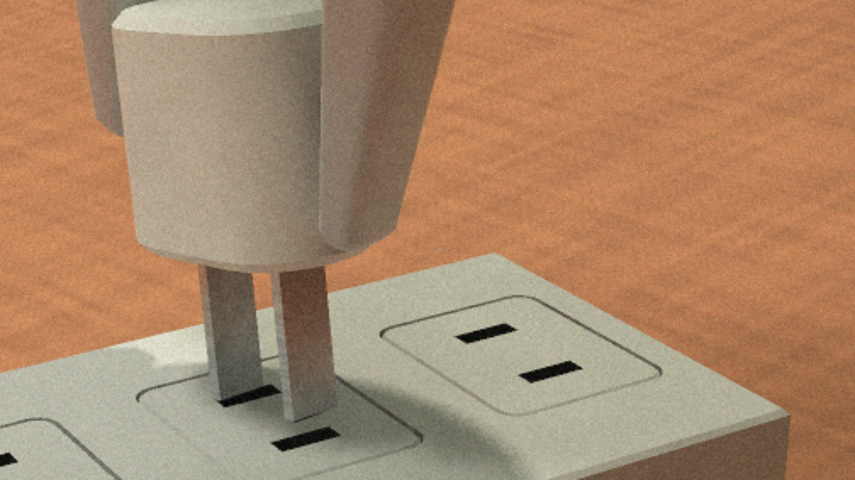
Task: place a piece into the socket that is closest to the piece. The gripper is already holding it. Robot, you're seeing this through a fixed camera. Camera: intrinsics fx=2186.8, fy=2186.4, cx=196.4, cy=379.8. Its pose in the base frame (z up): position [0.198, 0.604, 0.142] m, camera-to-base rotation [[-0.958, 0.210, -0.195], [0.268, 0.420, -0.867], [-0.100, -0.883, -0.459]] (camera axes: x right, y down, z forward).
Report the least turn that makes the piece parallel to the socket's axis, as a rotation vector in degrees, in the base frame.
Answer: [-9, -2, -1]

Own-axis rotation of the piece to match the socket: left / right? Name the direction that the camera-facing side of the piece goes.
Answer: Left

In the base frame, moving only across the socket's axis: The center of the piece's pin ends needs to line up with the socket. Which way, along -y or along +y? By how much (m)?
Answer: +y, 0.0004 m

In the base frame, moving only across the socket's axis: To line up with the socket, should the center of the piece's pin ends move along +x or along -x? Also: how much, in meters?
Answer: -x, 0.0001 m

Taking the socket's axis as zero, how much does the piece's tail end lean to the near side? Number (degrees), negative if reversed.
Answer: -8

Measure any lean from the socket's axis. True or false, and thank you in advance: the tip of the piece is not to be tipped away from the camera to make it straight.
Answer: False

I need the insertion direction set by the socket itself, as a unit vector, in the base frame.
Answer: [0.08, 0.02, -1.00]

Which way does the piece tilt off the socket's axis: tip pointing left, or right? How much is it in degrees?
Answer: Right, 5°

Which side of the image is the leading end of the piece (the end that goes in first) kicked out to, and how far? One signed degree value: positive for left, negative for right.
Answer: -5°
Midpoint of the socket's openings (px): (276, 416)
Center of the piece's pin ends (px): (274, 405)
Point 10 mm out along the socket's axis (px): (275, 334)
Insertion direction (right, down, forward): [0.03, 0.90, 0.43]
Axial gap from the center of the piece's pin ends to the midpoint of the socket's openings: 0.0013 m
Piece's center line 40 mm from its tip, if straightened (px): (268, 54)
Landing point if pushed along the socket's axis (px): (274, 415)
